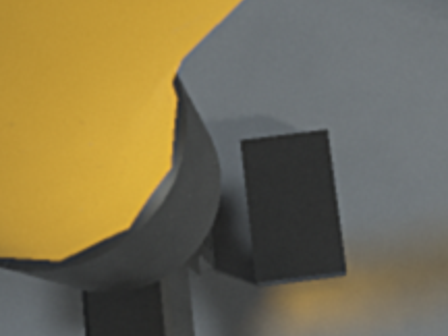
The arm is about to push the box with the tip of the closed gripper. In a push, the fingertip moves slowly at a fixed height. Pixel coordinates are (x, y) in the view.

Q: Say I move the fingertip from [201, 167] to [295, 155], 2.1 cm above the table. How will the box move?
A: It slides, and turns clockwise by about 40° (seen from above).
